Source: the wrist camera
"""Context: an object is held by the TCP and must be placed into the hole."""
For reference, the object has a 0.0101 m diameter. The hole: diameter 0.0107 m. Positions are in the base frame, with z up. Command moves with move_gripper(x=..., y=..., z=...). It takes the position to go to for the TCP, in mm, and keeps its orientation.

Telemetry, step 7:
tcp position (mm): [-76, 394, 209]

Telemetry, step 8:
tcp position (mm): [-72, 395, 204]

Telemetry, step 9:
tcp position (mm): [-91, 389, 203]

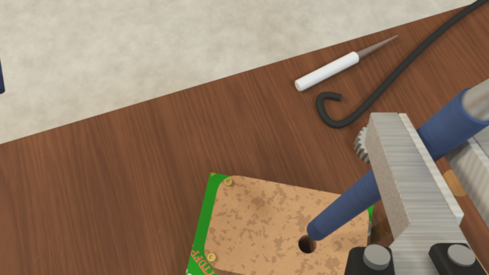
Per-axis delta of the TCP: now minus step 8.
[-19, -6, -1]
